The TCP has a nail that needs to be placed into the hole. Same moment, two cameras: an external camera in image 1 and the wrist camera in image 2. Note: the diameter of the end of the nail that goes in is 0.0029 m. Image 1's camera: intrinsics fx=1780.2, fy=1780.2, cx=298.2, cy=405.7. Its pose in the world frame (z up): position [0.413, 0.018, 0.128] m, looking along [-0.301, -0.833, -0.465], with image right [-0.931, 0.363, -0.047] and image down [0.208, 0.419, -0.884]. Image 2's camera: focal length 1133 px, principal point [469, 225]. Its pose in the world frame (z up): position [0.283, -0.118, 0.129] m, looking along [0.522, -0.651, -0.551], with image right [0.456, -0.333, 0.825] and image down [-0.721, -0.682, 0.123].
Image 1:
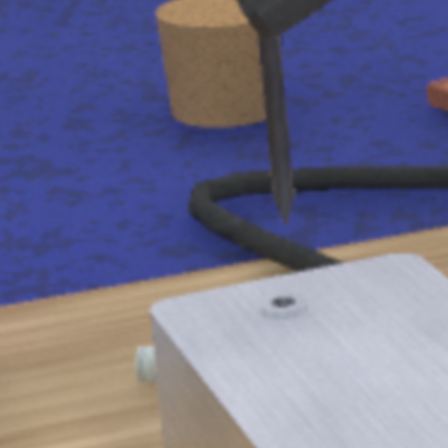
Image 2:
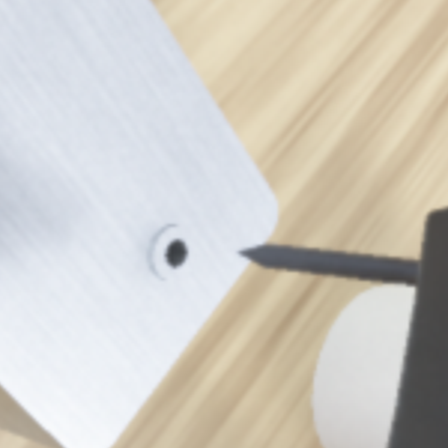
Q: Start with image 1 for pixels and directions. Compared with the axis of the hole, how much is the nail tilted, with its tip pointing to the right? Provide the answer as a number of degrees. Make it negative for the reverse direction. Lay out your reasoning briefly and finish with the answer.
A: Tip at [286, 224]
20 mm back along its center line: [273, 86]
If it were straight, that would be at [278, 83]
The difference has a component of 5.1 px to the left
At about 7.58 px/mm, that's 5.1 / 7.58 = 0.7 mm
Its back end leans asin(0.7 / 20) = 2° that way, so its tip points to the right
So: +2
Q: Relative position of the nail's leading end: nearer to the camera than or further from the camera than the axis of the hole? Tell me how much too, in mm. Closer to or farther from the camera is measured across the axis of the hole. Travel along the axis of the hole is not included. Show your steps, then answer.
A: Image 1: tip at [286, 224], hole at [282, 301]
Image 2: tip at [239, 252], hole at [176, 253]
Let g be the gap along the axis, d the offset away from image 1's camera, and s the offset to the right in image 1
s ≈ 1.0 mm
In image 1 it looks 10.5 mm out along the axis: 0.91 g + 0.41 d = 10.5
In image 2 it looks -1.5 mm across the axis (down is positive): 0.8 d + 0.6 s = -1.5
Solving: g = 12.7 mm, d = -2.6 mm
So: Nearer, 2.6 mm
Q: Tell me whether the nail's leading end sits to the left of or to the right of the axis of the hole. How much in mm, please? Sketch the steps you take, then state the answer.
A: Tip at [286, 224], hole at [282, 301]
Gap along the axis ≈ 12.8 mm
Pushed straight in, it lands at [290, 309]
Its miss has a component of 7.4 px to the right
Scale that way ≈ 7.08 px/mm
Offset = 7.4 / 7.08 = 1.0 mm
So: Right, 1.0 mm
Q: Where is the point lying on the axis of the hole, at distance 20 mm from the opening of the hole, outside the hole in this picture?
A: [275, 168]
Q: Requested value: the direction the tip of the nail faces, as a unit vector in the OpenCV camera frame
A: [0.08, 0.86, 0.50]
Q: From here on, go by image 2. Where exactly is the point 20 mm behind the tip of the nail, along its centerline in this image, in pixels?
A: [377, 268]
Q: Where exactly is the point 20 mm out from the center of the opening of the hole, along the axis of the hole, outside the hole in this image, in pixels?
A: [297, 277]
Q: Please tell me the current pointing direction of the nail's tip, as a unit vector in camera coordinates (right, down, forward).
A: [-0.84, -0.07, 0.54]
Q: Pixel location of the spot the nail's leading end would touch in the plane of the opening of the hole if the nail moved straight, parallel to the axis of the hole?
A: [164, 238]
